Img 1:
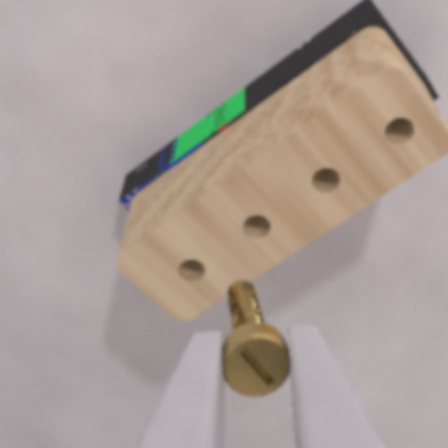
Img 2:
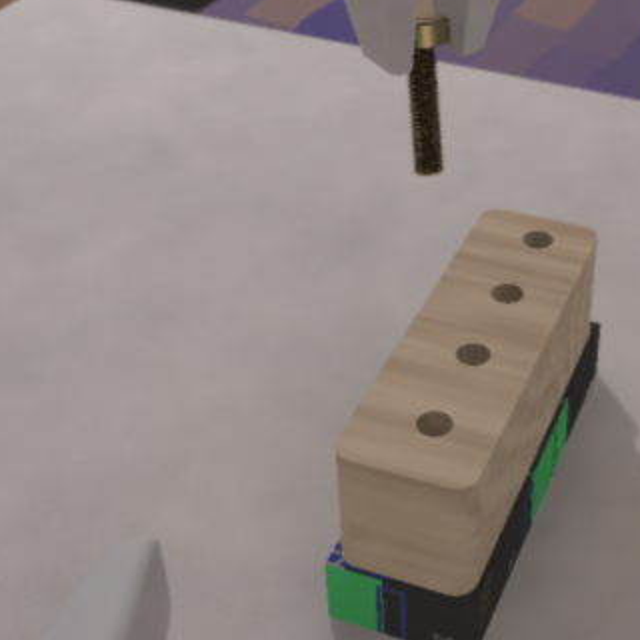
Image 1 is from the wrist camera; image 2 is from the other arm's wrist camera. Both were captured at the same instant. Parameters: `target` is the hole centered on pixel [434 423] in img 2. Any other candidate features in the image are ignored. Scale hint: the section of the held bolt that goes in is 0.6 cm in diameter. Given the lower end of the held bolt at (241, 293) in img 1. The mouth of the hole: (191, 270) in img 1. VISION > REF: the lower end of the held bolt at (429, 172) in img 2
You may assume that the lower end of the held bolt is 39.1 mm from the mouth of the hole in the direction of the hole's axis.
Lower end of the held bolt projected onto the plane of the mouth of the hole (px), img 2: (430, 331)
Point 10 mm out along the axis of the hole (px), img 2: (434, 383)
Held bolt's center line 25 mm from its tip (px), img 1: (254, 353)
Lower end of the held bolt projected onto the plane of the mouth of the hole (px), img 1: (241, 190)
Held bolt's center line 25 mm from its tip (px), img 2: (419, 43)
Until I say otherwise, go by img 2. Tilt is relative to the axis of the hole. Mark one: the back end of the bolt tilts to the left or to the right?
left
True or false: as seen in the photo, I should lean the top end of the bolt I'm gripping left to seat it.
False
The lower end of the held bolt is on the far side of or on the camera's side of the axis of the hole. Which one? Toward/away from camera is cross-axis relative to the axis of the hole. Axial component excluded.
Far side
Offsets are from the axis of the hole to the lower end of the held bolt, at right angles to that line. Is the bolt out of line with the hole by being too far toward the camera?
No
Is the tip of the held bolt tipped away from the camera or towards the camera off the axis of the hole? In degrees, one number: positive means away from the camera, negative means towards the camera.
-17
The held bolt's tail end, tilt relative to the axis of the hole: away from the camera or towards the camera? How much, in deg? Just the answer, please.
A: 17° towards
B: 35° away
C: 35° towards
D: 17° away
D
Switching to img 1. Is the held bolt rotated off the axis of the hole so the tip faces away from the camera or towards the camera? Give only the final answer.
Away
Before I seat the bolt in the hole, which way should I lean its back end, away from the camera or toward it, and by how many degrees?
Away from the camera, by 17 degrees.
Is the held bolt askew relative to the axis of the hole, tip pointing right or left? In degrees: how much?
Left, 4°
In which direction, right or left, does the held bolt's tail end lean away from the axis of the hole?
Right
